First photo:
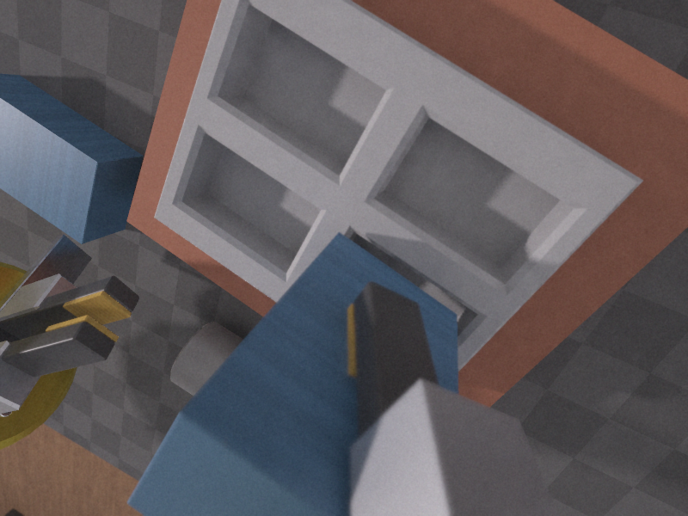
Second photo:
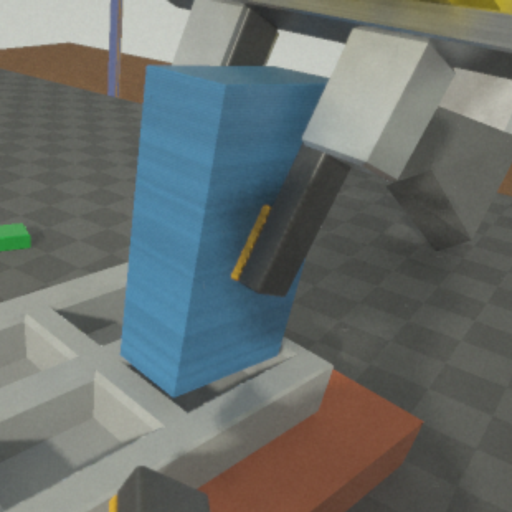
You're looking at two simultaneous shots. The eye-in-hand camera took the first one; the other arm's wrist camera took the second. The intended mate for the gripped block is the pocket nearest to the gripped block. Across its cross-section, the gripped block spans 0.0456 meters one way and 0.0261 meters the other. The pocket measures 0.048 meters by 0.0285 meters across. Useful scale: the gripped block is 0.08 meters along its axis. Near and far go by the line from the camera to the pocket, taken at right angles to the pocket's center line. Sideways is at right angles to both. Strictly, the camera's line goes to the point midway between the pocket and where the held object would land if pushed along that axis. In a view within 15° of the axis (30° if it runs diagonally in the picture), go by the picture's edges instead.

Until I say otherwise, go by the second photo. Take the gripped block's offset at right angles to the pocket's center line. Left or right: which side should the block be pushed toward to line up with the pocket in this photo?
right
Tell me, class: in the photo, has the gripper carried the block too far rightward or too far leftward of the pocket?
It has carried it too far leftward.
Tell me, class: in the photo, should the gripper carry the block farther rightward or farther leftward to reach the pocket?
It should carry it farther rightward.
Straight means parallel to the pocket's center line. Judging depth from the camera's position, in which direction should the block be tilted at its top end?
Toward the camera's position
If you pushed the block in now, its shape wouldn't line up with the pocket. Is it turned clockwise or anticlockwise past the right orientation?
It's turned clockwise past it.
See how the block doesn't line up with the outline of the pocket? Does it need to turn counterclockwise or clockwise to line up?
counterclockwise
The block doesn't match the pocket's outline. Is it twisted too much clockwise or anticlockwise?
clockwise
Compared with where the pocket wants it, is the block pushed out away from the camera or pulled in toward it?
Pulled in
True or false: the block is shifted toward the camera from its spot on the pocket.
True
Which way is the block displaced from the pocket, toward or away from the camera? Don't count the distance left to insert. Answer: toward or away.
toward
